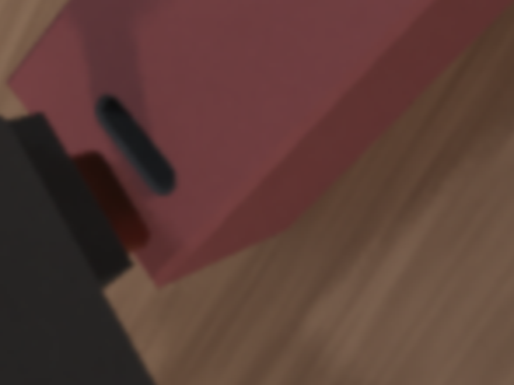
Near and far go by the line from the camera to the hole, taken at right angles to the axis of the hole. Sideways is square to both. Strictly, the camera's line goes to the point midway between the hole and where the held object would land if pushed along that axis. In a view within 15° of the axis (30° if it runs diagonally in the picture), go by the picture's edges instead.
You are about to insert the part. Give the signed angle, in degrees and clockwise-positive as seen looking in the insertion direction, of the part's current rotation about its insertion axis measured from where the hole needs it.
+7°
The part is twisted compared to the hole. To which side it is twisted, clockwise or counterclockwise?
Clockwise
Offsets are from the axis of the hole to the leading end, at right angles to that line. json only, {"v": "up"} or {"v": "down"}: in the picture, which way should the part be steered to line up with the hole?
{"v": "up"}
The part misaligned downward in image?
Yes
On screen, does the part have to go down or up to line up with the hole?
Up
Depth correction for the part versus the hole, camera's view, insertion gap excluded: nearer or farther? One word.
nearer
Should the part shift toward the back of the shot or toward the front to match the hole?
Toward the front
